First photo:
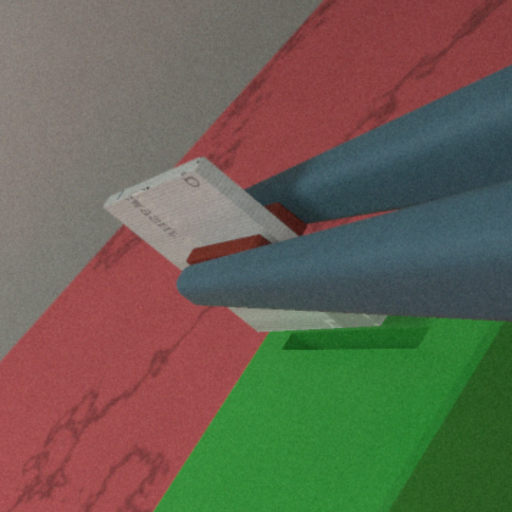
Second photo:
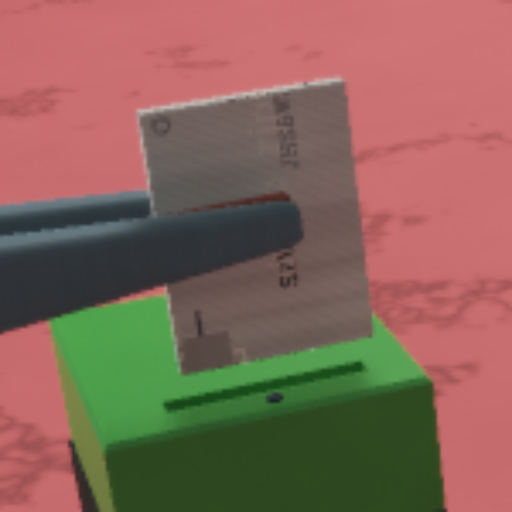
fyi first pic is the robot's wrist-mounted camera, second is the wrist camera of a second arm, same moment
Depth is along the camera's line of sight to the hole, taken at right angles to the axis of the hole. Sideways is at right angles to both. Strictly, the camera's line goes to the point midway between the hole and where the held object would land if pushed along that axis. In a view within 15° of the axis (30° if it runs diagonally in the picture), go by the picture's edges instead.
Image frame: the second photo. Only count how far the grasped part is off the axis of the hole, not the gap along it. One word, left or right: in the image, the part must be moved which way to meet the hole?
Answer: left
